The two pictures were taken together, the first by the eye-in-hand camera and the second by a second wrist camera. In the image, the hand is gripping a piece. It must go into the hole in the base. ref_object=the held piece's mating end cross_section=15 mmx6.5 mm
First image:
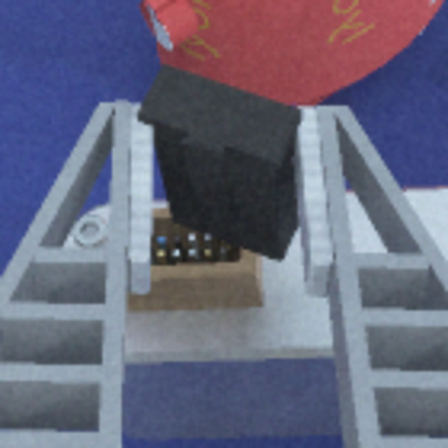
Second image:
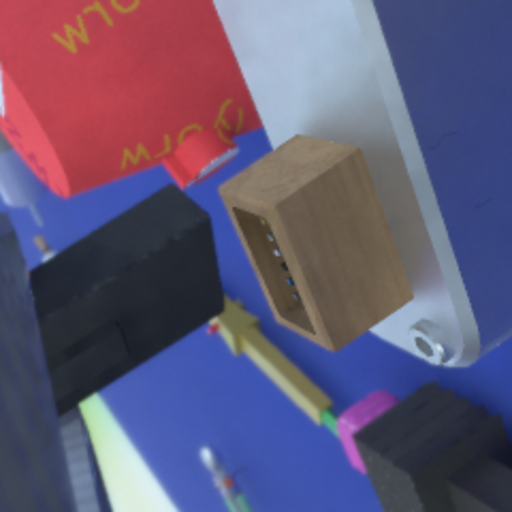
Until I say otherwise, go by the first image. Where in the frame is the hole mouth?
[182, 240]

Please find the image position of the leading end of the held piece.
[235, 220]

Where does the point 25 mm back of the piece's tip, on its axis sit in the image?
[219, 118]

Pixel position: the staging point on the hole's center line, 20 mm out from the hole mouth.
[159, 166]

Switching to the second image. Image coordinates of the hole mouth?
[273, 271]

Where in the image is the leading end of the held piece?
[200, 248]

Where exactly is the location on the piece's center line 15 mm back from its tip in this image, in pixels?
[75, 327]

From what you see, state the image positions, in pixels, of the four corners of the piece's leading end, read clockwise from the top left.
[170, 179], [212, 214], [227, 312], [190, 276]

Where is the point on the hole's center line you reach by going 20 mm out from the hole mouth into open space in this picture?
[117, 377]

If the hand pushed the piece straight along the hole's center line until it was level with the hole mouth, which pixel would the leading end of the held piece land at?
[252, 213]

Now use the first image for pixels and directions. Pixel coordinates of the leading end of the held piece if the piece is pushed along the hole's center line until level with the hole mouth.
[241, 242]

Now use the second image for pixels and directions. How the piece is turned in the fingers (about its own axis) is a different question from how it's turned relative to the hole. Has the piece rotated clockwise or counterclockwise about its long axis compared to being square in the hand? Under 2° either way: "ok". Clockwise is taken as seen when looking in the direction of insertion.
Clockwise

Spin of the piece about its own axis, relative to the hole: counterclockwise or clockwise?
Clockwise

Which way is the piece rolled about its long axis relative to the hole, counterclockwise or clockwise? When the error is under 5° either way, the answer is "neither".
Clockwise

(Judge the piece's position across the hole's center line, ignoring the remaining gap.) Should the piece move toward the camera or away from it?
away

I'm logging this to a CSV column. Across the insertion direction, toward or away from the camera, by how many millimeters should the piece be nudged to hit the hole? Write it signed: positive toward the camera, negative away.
-4

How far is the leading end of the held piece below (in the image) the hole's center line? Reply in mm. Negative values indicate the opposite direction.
-6

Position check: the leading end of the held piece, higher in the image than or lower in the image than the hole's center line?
Higher

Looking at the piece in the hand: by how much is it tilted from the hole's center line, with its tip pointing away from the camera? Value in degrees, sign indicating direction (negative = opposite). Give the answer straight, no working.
1

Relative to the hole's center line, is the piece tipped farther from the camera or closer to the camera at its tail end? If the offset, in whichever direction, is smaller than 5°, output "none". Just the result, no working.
none

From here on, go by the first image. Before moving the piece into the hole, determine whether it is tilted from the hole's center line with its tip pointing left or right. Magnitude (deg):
Left, 2°
